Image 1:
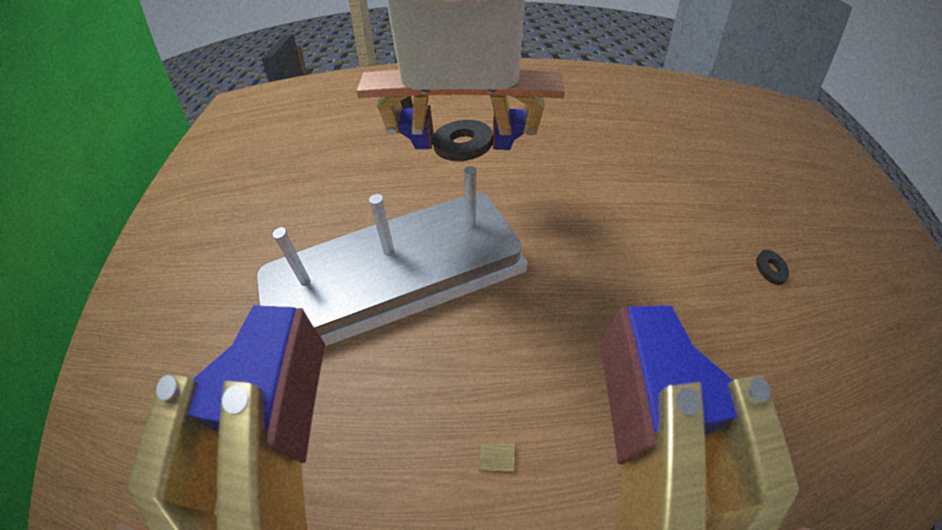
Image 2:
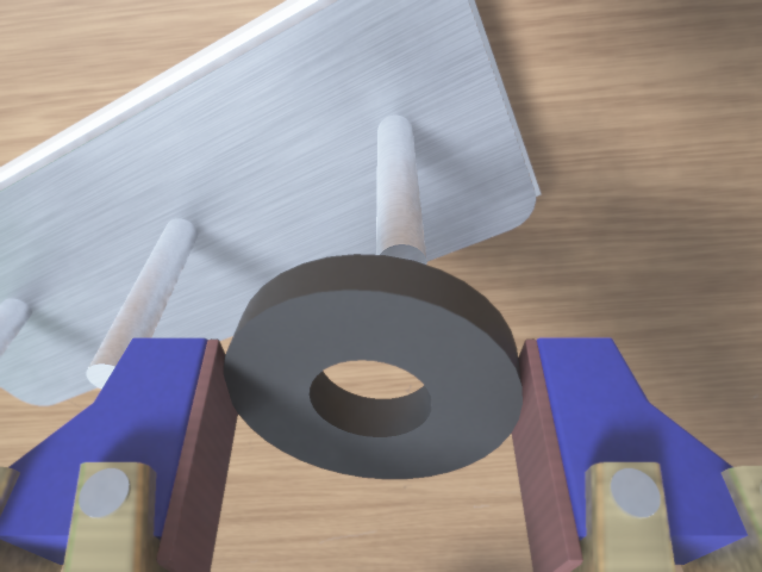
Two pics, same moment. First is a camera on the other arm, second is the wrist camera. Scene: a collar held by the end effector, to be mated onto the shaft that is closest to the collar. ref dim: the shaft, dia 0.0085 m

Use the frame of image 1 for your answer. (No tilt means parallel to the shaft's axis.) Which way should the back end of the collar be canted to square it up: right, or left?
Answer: It should be canted right.
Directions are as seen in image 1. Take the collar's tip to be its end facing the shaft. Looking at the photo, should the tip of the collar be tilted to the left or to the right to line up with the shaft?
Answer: To the left.
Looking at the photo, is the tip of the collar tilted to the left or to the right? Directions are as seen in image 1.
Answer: To the right.
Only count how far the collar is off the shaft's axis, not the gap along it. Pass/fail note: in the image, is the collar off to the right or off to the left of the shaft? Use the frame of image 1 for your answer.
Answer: Off to the left
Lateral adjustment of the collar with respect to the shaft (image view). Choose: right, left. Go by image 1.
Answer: Right
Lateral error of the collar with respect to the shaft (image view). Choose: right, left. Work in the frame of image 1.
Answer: Left
